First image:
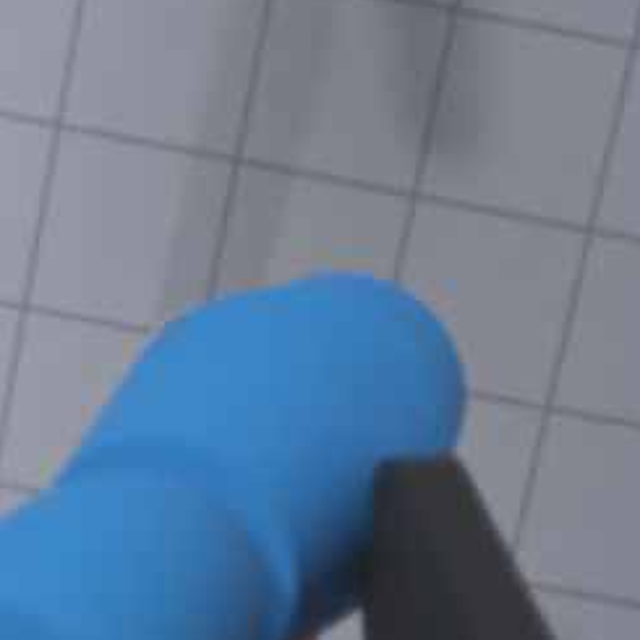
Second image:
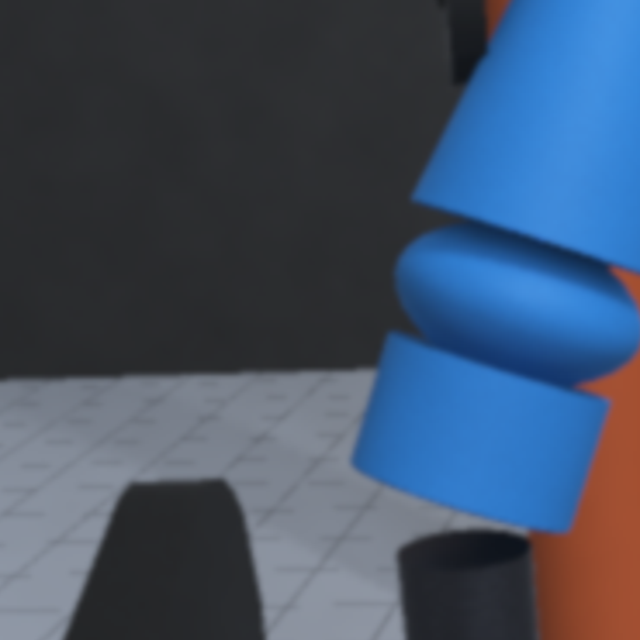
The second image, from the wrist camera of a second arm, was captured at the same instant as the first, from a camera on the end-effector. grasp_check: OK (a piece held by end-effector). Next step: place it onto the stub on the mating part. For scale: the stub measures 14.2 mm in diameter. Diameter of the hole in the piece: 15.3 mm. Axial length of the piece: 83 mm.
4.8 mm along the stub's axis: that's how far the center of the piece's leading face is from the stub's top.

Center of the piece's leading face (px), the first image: (338, 397)
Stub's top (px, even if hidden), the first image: (329, 368)
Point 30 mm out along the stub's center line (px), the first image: (401, 372)
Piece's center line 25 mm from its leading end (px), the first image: (279, 455)
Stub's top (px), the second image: (464, 549)
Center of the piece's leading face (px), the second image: (460, 497)
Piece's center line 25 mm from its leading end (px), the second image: (531, 267)
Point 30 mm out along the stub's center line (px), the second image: (439, 263)
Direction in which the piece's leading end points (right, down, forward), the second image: [-0.30, 0.94, 0.13]
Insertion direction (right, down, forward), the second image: [0.06, 0.94, 0.33]
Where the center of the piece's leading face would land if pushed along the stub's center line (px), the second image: (464, 541)
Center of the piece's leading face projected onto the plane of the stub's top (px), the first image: (329, 396)
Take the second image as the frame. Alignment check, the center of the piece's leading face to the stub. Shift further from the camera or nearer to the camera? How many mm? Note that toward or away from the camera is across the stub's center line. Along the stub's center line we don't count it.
3 mm nearer
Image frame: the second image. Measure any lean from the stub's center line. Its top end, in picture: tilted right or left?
right
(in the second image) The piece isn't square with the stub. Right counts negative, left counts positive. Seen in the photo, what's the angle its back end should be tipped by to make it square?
22°
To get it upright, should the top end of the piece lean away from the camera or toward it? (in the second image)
toward
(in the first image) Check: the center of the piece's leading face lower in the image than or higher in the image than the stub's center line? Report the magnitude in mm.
3 mm lower
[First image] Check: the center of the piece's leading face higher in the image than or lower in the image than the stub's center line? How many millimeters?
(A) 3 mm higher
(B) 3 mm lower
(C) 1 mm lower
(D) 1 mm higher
B
